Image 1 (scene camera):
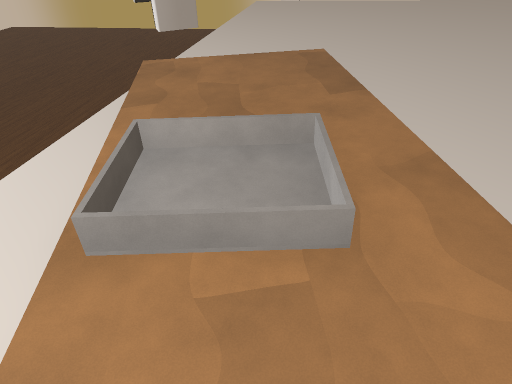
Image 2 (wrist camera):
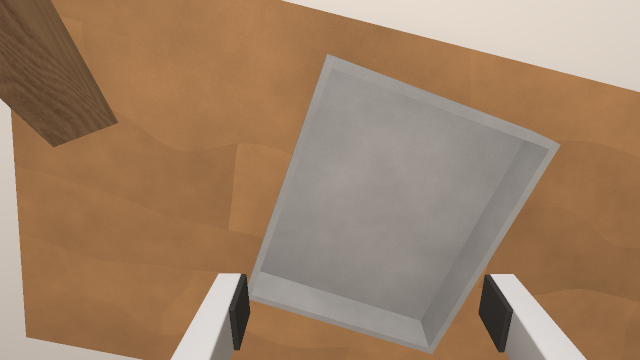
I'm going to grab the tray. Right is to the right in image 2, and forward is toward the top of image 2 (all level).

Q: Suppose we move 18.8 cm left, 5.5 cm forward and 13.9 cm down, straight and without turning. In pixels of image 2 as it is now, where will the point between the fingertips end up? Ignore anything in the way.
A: (40, 68)

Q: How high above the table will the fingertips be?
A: -1.9 cm

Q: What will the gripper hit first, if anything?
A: The wooden wedge

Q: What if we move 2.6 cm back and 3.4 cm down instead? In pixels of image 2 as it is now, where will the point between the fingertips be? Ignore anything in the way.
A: (354, 292)

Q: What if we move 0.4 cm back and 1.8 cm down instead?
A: (359, 270)

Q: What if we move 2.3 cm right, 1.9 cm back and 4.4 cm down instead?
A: (407, 265)

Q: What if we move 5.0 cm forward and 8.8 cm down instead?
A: (353, 90)
